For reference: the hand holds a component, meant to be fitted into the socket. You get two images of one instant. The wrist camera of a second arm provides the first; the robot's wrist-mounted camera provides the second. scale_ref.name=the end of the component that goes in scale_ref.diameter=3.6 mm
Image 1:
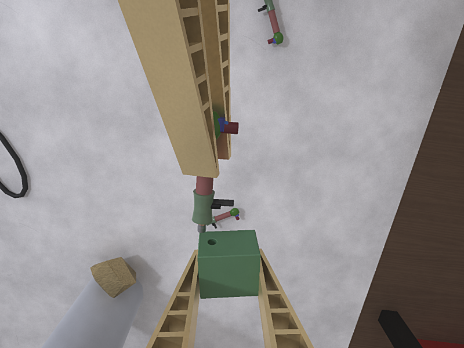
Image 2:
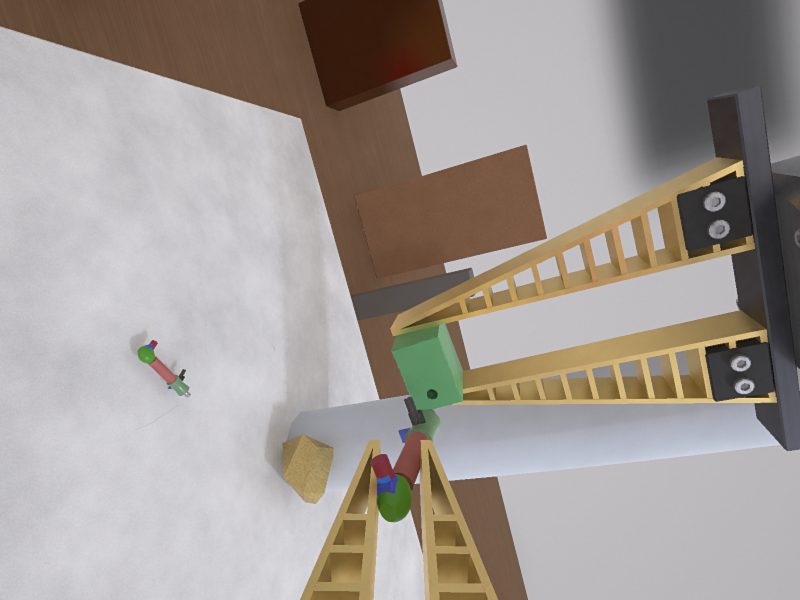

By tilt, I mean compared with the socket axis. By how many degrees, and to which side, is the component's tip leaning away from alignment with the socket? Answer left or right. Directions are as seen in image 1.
6.0 degrees, left
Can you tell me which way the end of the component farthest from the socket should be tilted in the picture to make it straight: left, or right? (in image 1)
Left
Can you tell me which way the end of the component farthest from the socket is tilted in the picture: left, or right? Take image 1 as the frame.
Right
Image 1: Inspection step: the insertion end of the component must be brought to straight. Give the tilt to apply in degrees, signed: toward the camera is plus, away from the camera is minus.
-5.9°
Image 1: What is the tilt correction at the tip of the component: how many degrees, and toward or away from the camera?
5.9° away from the camera
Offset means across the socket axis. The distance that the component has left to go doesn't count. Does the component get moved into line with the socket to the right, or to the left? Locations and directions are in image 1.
right
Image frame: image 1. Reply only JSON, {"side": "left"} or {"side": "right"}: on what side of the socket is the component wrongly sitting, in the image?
{"side": "left"}
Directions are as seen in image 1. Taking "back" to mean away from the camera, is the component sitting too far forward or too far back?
too far back
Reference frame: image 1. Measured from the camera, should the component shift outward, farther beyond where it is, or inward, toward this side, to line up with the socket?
Inward
